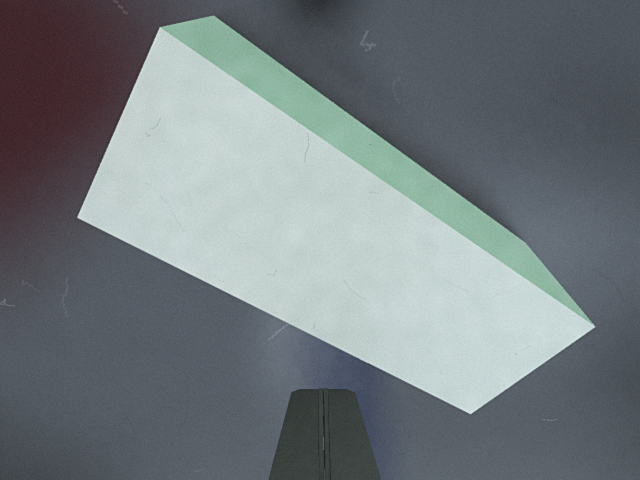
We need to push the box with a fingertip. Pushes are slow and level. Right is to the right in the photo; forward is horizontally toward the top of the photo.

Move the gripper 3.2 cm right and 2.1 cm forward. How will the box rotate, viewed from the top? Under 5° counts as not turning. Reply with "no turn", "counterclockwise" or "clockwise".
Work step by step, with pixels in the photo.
The push goes from (323, 394) to (461, 335).
In the photo, it goes mostly right.
The center of mass is at (353, 233). Projected to the push's height, it's at (358, 261).
The push's line passes below the center of mass.
Pushing right, below the center of mass, turns it counterclockwise.
Answer: counterclockwise
